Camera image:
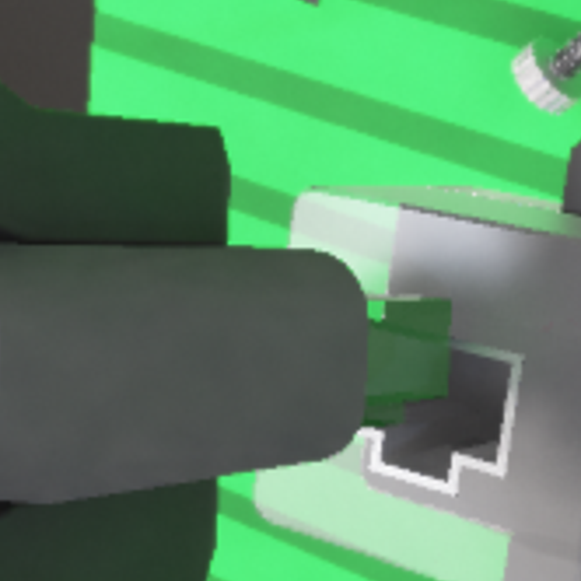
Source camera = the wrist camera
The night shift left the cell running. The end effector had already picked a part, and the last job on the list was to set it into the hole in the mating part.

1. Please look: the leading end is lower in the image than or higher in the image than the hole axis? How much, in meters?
Higher, 0.004 m

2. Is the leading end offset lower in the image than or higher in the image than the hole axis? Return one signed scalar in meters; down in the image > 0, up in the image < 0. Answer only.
-0.004

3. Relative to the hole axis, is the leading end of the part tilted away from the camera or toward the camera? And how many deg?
Toward, 1.3 deg

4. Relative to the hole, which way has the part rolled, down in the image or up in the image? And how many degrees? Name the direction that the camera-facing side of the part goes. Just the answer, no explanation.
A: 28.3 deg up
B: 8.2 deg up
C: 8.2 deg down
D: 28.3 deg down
B

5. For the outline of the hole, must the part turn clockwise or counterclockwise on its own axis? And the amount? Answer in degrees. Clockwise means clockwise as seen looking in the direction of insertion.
Clockwise, 8.2 deg

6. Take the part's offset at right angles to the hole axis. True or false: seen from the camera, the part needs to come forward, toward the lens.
True

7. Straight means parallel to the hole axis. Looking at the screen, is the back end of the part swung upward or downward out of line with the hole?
upward
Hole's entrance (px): [425, 392]
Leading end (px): [377, 340]
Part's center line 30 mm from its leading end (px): [101, 358]
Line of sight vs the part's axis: 31.3 deg
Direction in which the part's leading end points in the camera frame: [0.64, 0.04, 0.77]
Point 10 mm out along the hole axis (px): [352, 407]
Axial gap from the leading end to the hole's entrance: 0.001 m
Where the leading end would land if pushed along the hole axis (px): [387, 339]
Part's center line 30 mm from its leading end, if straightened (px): [114, 380]
